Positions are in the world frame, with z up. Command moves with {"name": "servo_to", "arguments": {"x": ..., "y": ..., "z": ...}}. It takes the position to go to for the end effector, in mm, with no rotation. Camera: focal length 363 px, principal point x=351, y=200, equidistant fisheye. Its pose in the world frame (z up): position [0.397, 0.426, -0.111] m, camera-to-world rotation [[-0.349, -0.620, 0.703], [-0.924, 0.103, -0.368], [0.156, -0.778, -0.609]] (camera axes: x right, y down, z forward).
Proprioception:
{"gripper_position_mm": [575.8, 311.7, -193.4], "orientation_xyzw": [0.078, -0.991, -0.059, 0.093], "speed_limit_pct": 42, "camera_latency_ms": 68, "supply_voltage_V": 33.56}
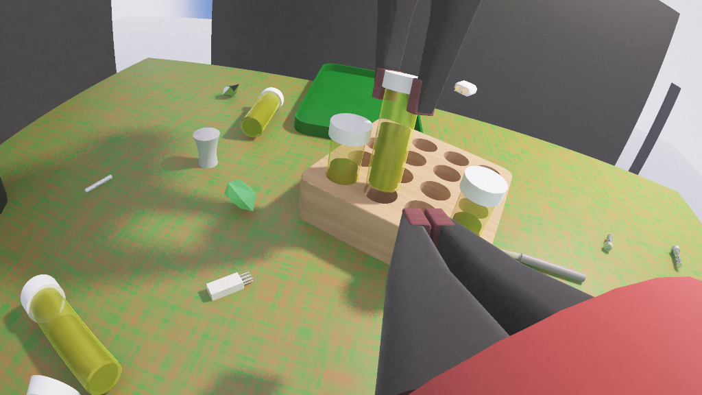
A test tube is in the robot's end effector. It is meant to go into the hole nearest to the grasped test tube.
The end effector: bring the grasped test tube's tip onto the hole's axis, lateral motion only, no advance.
{"name": "servo_to", "arguments": {"x": 575.9, "y": 311.5, "z": -193.4}}
